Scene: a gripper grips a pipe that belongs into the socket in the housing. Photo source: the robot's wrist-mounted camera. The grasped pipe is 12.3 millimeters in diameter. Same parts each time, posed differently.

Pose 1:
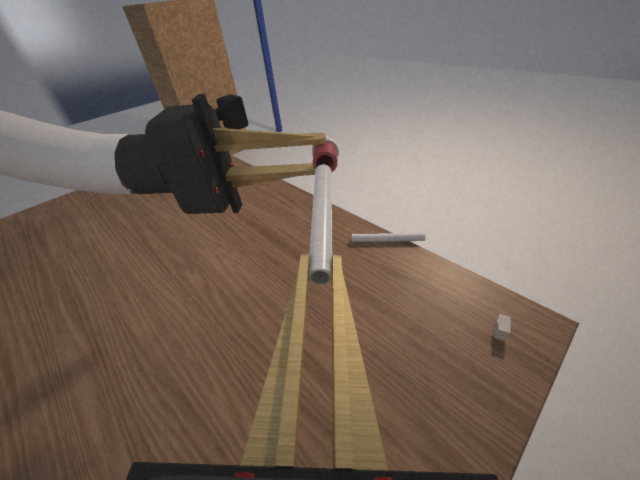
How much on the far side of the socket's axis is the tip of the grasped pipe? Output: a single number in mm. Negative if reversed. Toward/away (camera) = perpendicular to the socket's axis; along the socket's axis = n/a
1.0

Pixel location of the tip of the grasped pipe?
(323, 171)

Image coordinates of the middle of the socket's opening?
(325, 163)

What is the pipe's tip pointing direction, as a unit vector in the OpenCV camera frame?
[0.02, -0.66, 0.75]

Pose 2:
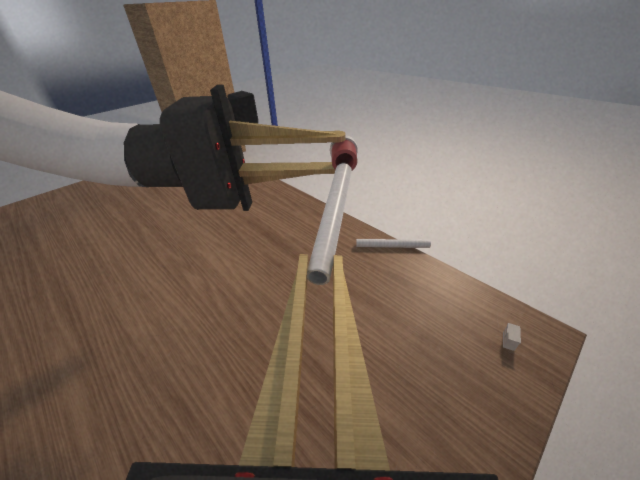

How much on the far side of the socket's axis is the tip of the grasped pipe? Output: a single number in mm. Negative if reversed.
3.3

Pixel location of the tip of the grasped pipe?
(343, 170)

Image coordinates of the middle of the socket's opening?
(344, 161)

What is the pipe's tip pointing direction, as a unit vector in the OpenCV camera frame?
[0.18, -0.66, 0.73]

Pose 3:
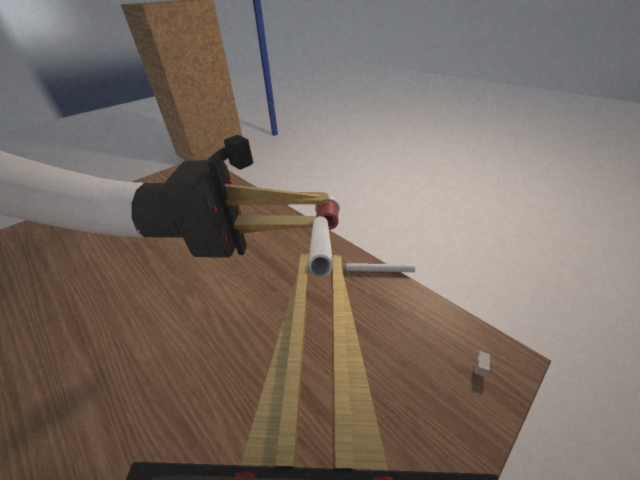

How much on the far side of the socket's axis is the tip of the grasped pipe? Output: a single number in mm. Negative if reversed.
-5.7

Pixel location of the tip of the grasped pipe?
(320, 223)

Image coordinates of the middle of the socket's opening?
(327, 221)

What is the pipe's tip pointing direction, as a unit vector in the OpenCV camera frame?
[0.00, -0.25, 0.97]

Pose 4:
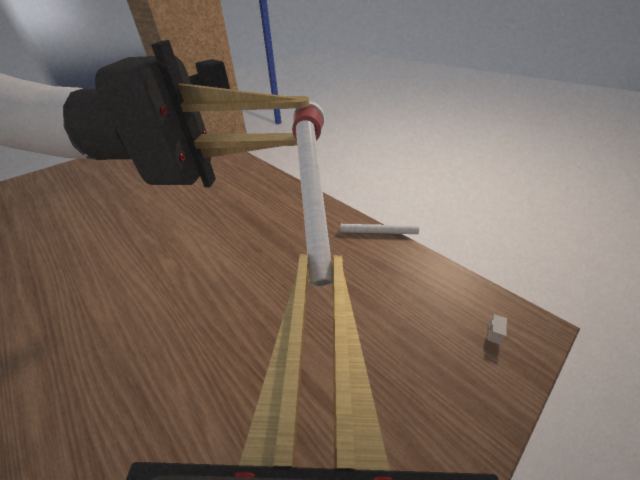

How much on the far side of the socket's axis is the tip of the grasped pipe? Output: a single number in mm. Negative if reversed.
-3.9

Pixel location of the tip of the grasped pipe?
(305, 127)

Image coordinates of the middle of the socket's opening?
(306, 130)

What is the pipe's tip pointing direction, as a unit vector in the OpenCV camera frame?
[-0.10, -0.90, 0.43]
